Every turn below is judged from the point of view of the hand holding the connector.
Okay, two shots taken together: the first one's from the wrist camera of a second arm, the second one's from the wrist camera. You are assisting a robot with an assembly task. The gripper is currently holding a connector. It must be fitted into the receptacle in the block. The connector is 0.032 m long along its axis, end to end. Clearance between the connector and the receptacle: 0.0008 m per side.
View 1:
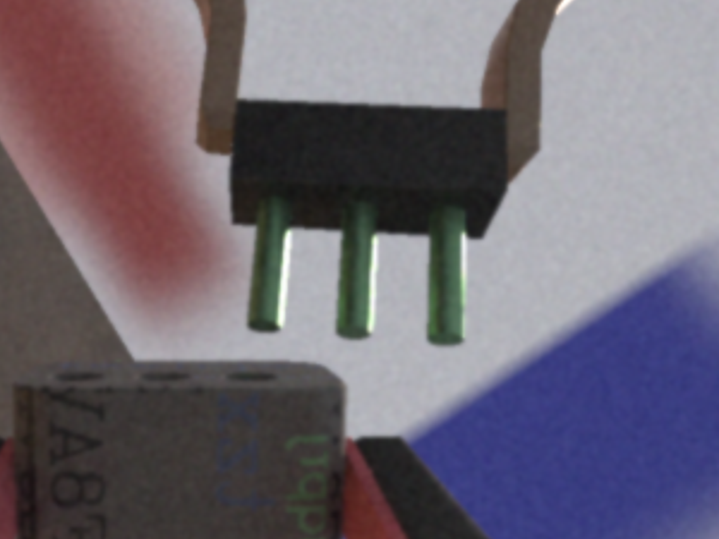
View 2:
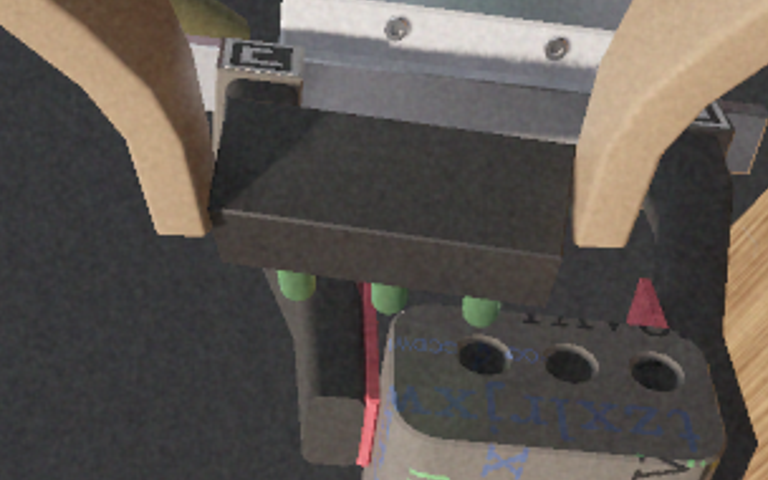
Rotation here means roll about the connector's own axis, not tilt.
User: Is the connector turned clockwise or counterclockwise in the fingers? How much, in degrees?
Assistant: clockwise, 7°
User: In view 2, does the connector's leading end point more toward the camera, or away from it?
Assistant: away
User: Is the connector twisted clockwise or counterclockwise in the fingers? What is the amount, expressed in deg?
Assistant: clockwise, 7°
